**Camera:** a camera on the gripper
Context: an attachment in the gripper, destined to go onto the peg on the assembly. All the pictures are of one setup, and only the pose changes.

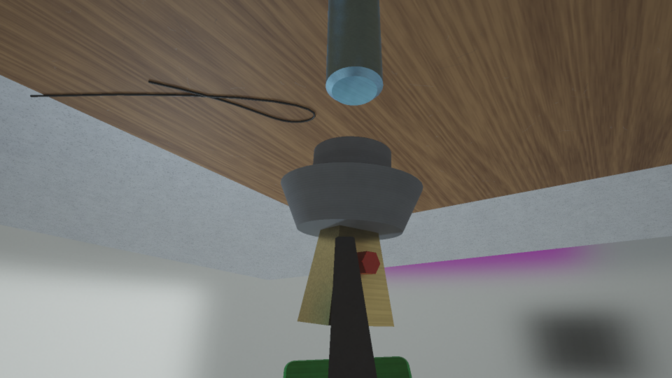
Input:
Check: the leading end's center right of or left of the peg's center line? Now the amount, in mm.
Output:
Left, 0.7 mm

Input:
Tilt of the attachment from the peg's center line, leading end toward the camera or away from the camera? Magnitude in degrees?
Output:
Toward, 5 degrees

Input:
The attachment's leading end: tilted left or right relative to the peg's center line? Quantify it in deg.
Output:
Right, 2 degrees

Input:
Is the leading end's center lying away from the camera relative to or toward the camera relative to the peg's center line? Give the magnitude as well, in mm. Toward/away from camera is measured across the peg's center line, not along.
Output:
Away, 4.9 mm

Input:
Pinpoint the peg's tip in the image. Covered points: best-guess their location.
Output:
[354, 91]

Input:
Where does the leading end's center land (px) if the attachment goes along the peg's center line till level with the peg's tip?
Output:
[352, 100]

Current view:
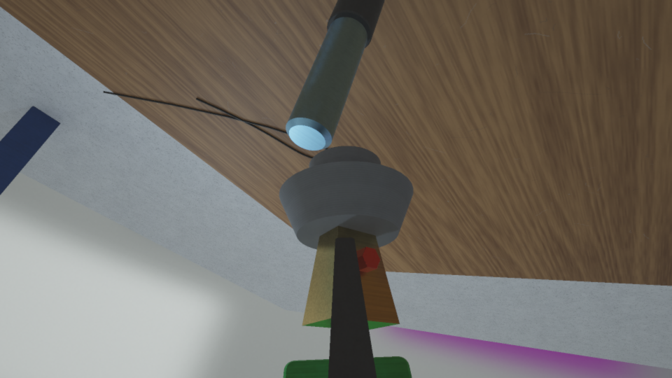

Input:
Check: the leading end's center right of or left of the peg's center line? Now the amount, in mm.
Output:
Right, 16.3 mm

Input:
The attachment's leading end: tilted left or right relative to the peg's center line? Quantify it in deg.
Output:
Left, 17 degrees

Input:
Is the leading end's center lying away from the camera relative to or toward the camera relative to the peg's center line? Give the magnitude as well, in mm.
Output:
Toward, 12.8 mm

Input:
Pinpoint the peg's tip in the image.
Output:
[307, 138]

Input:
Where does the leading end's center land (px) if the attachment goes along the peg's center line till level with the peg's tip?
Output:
[355, 134]

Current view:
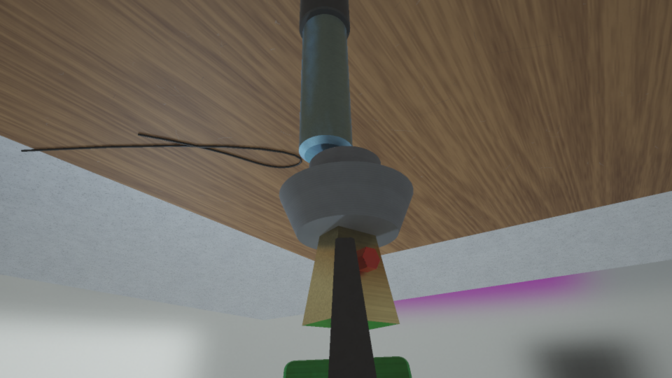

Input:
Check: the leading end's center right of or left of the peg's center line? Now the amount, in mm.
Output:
Right, 6.4 mm

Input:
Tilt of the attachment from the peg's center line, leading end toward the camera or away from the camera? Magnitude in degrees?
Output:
0 degrees

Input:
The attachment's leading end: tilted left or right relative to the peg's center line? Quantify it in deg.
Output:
0 degrees

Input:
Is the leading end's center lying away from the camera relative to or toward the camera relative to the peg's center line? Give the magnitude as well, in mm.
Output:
Toward, 0.1 mm

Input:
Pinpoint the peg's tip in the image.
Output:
[325, 156]

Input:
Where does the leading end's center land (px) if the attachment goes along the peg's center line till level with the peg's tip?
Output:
[344, 155]

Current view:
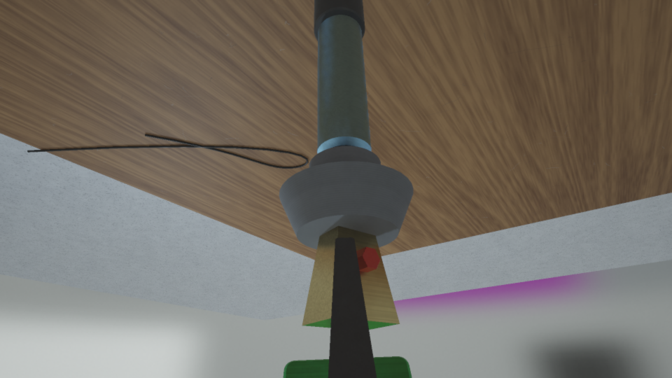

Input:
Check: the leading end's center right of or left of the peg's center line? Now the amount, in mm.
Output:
0.0 mm

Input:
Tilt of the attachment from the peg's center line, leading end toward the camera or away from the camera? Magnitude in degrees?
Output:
0 degrees

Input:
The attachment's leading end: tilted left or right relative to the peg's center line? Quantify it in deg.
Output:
0 degrees

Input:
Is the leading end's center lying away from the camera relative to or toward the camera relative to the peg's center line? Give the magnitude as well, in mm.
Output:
0.0 mm

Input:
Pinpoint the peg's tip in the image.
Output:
[344, 157]

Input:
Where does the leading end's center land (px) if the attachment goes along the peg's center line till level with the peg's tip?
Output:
[344, 157]

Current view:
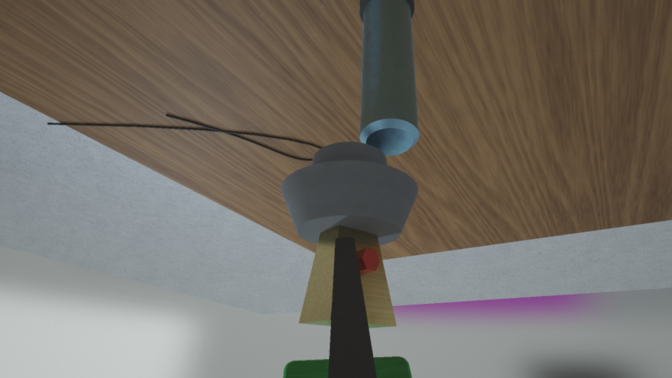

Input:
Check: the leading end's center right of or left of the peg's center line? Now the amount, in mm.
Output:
Left, 12.9 mm

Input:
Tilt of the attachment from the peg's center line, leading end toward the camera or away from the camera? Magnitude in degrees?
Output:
Toward, 4 degrees

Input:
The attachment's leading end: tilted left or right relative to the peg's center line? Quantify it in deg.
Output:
Left, 1 degree

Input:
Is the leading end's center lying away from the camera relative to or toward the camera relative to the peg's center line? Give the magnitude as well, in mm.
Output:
Away, 5.7 mm

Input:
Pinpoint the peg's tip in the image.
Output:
[389, 142]

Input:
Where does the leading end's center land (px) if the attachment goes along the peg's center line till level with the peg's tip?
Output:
[349, 152]

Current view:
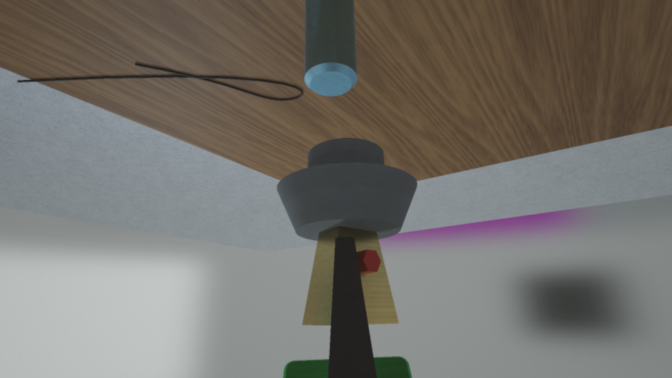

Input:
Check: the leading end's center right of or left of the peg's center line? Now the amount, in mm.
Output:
Right, 4.4 mm

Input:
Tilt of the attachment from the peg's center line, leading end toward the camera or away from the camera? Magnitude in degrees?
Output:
Away, 1 degree

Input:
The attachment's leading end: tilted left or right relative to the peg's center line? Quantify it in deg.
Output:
0 degrees

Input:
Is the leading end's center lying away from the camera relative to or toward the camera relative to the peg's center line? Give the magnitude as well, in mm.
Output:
Toward, 2.8 mm

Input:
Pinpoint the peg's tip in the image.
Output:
[330, 84]

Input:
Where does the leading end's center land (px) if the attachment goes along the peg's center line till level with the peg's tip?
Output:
[343, 79]

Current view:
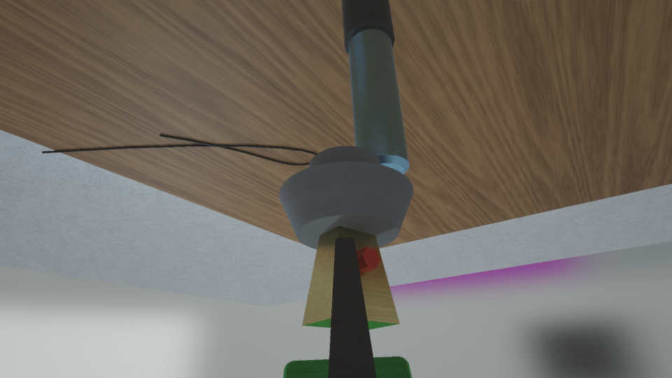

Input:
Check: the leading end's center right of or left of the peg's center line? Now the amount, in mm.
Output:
Left, 13.3 mm

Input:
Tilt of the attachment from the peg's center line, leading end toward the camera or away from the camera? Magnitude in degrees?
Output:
Away, 2 degrees

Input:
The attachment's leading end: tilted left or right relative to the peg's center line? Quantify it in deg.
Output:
Right, 1 degree

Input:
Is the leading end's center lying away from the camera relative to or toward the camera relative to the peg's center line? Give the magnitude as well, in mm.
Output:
Toward, 8.7 mm

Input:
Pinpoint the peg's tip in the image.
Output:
[383, 173]

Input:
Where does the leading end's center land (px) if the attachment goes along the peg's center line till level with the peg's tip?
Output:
[344, 164]

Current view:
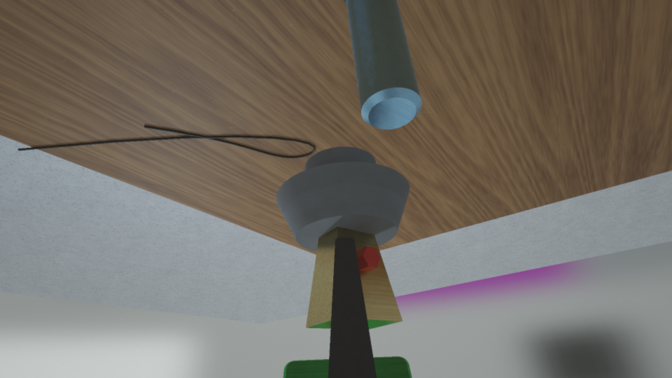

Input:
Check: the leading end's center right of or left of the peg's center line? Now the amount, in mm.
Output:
Left, 19.0 mm

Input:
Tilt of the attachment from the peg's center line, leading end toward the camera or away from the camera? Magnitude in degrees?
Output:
0 degrees

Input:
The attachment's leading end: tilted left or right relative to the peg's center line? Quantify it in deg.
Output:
0 degrees

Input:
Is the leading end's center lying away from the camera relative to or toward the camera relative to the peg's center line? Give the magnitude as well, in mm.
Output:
Away, 14.9 mm

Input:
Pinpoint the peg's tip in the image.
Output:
[392, 114]

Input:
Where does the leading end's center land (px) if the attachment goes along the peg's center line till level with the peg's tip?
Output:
[338, 150]
